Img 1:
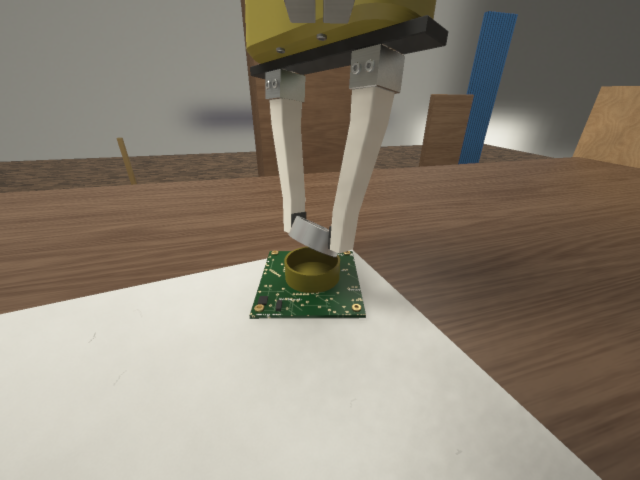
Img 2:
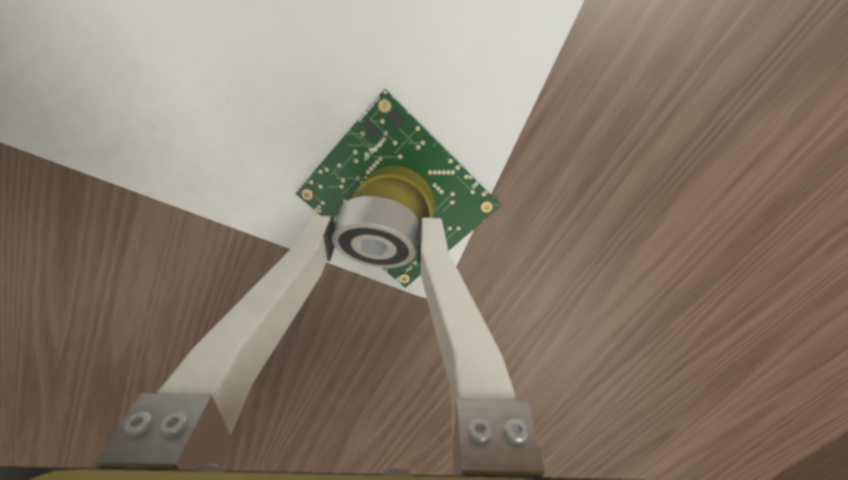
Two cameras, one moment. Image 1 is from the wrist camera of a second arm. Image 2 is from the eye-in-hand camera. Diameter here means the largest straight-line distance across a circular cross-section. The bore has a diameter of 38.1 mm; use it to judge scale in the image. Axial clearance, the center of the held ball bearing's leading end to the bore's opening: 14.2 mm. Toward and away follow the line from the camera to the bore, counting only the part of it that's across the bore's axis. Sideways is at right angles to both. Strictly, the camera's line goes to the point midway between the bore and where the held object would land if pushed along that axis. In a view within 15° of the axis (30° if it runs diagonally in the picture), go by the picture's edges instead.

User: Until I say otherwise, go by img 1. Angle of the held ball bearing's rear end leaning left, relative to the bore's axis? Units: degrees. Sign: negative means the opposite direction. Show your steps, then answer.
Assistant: Leading end at (312, 244)
10 mm back along its center line: (318, 232)
If it were straight, that would be at (312, 232)
The difference has a component of 6.1 px right
At about 1.44 px/mm, that's 6.1 / 1.44 = 4.2 mm
Its rear end leans asin(4.2 / 10) = 25° that way, so its leading end points left
So: -25
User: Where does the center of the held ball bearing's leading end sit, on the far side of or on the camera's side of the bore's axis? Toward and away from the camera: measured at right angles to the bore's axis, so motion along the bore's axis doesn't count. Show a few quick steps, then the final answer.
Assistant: Img 1: leading end at (312, 244), bore at (312, 259)
Img 2: leading end at (379, 221), bore at (391, 214)
Let g be the gap along the axis, d the offset away from img 1's camera, and s the offset to the right in img 1
s ≈ 0.4 mm
In img 1 it looks 10.3 mm out along the axis: 0.85 g + 0.52 d = 10.3
In img 2 it looks -3.5 mm across the axis (right is positive): 0.95 d - 0.32 s = -3.5
Solving: g = 14.3 mm, d = -3.5 mm
So: Camera's side
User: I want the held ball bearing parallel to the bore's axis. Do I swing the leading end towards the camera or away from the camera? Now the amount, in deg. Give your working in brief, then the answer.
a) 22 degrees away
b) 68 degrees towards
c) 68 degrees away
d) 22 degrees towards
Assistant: If it were straight, the held ball bearing would be seen about 61° from end-on
It's seen about 83° from end-on
Its rear end leans 83 - 61 = 22° away from the camera, so its leading end points towards the camera
So: a
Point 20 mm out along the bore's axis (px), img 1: (312, 235)
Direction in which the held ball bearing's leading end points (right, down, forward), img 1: [-0.42, 0.90, 0.09]
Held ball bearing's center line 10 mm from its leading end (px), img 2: (375, 240)
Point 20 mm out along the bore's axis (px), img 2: (383, 231)
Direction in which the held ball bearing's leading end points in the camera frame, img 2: [0.13, -0.83, 0.54]
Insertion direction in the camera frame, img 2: [0.10, -0.41, 0.90]
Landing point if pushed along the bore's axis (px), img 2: (385, 210)
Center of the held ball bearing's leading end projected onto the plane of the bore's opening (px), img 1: (312, 262)
